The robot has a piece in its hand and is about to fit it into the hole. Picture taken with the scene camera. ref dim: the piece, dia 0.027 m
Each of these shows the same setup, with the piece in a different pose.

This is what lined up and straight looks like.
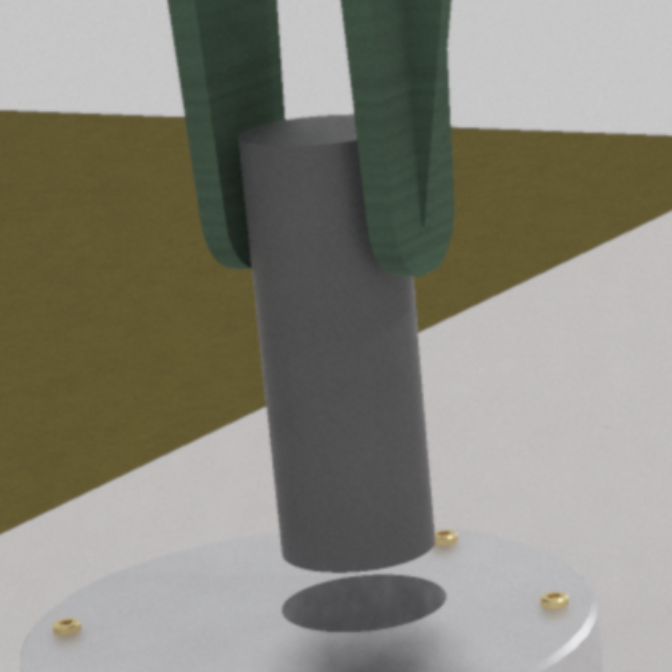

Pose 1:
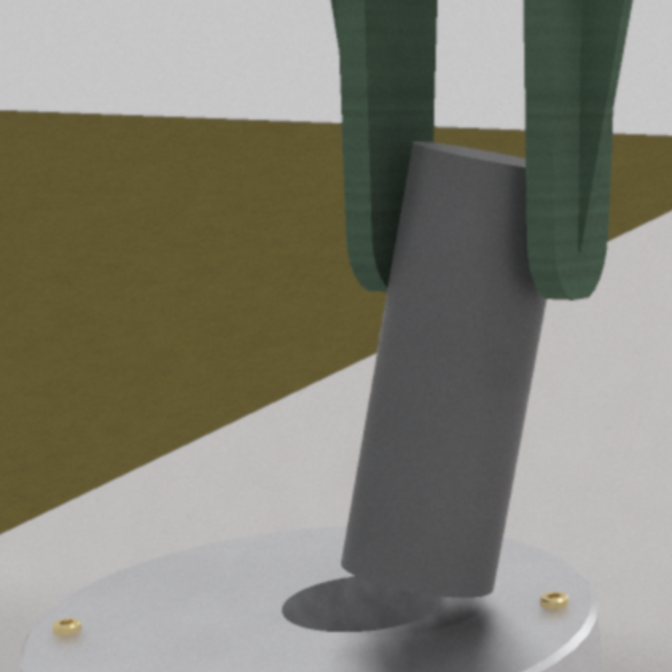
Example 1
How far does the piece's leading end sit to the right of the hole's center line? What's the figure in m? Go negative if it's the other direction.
+0.010
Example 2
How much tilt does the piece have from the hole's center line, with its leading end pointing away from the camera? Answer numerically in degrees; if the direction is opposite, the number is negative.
-7

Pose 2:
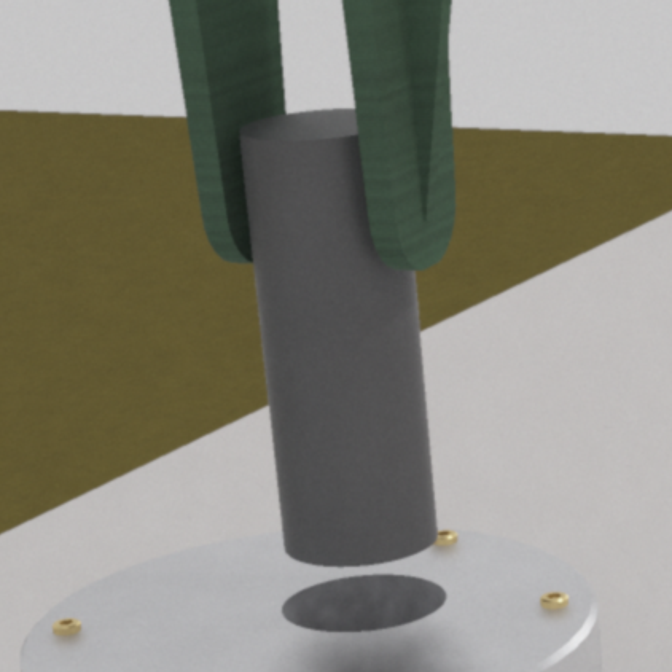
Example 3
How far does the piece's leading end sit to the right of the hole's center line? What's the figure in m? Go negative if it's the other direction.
+0.001
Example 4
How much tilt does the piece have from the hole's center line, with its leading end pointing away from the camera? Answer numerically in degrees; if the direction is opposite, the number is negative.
0

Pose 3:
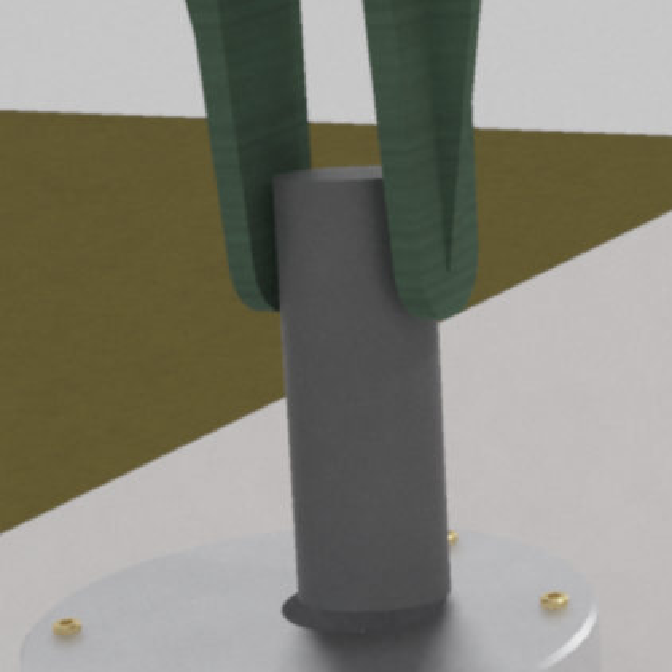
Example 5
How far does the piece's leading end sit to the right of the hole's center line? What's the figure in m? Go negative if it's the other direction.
+0.002
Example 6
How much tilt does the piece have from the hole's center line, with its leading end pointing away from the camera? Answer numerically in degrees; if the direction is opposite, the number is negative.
-6

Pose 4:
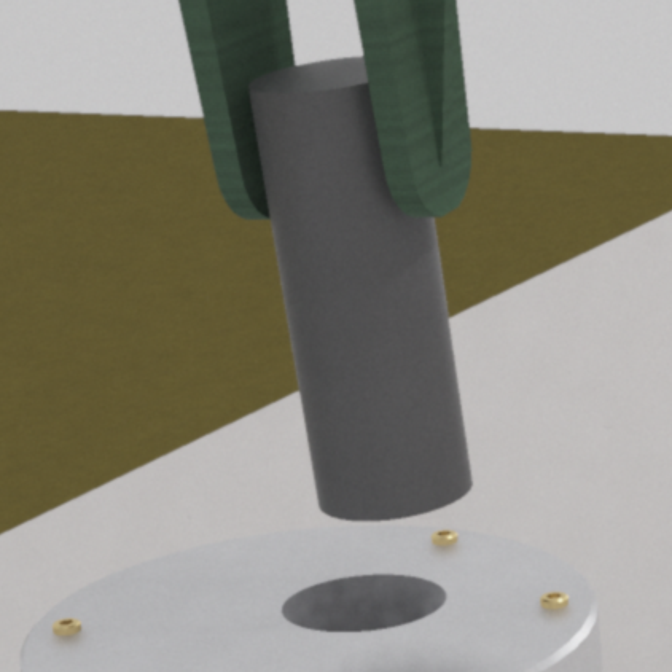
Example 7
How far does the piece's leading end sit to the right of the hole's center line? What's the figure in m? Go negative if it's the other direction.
+0.007
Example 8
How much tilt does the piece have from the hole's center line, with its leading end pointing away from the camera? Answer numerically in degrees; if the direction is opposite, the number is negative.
+1

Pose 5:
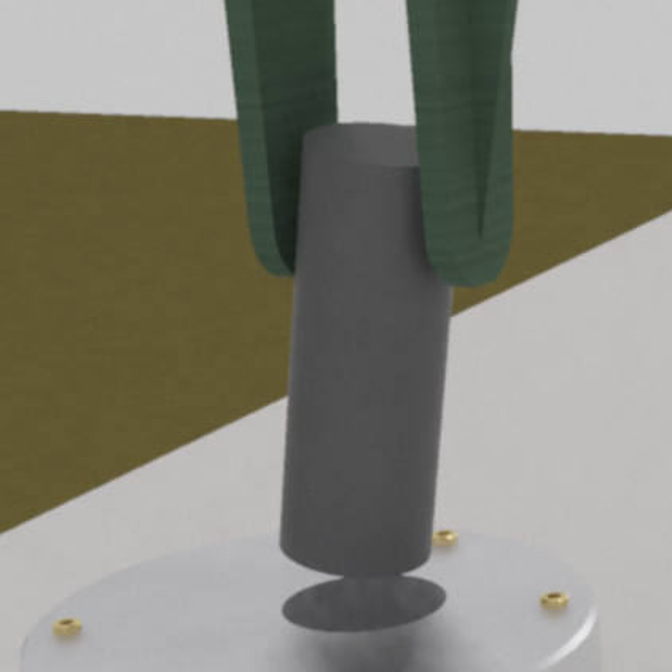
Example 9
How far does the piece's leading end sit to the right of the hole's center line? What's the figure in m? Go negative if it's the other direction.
-0.001
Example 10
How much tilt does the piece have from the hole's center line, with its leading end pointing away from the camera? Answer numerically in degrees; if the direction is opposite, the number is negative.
+5

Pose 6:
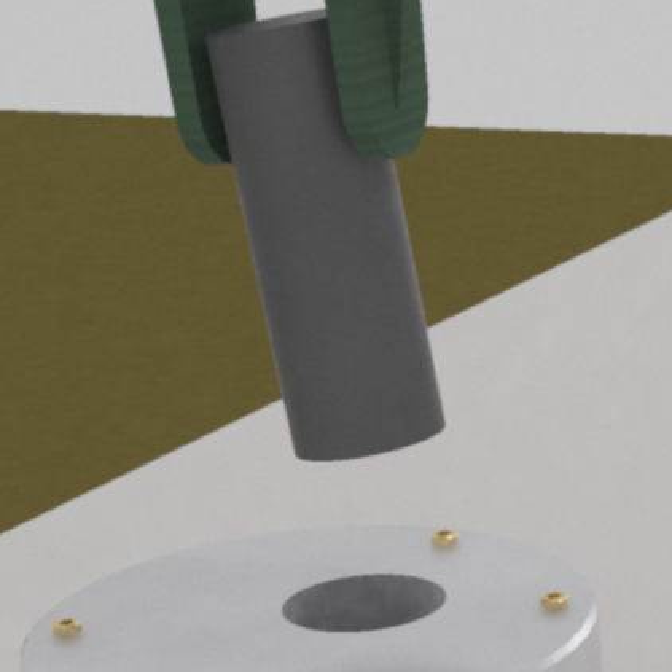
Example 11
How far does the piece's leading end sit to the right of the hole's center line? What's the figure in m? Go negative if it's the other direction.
+0.004
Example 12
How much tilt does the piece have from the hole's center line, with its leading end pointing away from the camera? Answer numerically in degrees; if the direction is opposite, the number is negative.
-4
